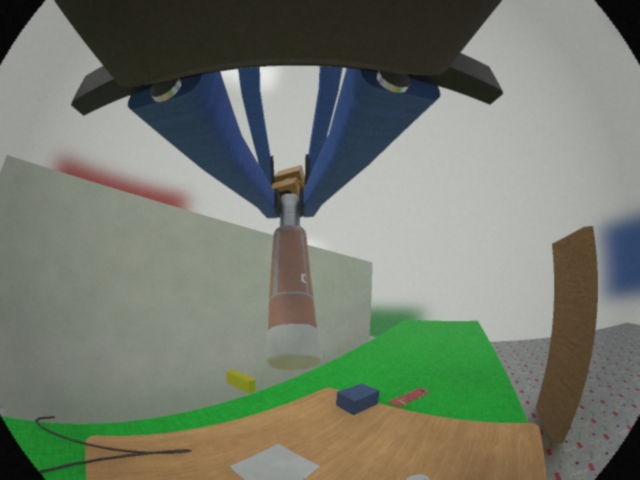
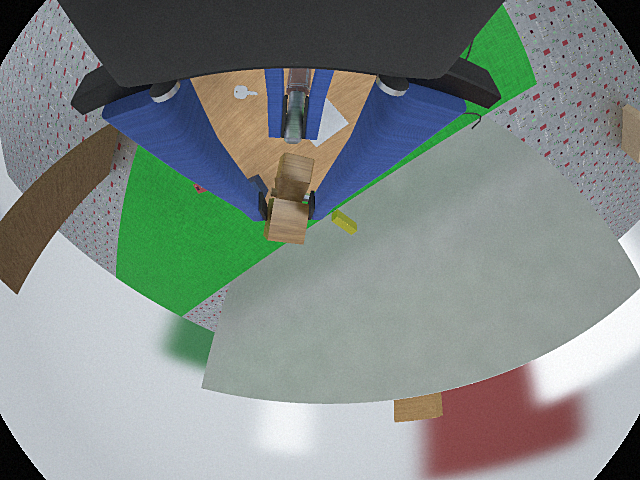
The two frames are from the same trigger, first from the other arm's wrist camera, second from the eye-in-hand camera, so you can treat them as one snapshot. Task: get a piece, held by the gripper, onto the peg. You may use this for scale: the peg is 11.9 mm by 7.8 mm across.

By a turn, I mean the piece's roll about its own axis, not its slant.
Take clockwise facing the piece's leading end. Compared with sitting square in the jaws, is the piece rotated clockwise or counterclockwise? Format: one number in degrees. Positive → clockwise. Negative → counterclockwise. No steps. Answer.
-14

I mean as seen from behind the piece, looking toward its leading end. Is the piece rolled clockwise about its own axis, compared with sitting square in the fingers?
yes

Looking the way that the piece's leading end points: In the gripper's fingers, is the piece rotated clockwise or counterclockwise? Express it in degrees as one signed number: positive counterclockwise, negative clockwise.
-14

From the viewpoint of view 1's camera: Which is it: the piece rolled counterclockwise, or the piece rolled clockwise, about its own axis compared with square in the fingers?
counterclockwise

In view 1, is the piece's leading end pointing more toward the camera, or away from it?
toward
